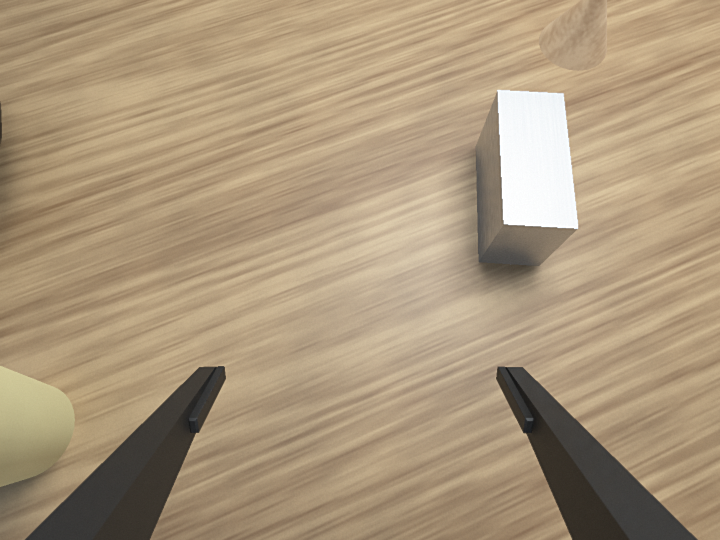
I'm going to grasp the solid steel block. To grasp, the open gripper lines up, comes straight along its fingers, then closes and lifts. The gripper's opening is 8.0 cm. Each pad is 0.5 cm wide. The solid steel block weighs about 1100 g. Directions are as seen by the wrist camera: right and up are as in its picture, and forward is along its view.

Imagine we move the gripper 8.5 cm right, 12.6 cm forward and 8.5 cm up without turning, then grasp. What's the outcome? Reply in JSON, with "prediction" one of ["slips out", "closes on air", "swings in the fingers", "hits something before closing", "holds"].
{"prediction": "holds"}

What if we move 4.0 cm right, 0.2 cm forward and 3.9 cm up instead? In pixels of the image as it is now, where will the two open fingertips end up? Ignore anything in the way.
[361, 239] and [627, 239]

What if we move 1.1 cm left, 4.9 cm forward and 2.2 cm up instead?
[233, 291] and [431, 291]

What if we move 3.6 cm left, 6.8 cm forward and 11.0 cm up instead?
[189, 92] and [368, 92]

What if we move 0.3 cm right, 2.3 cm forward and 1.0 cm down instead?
[254, 384] and [485, 384]

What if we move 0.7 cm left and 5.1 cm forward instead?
[247, 343] and [442, 343]
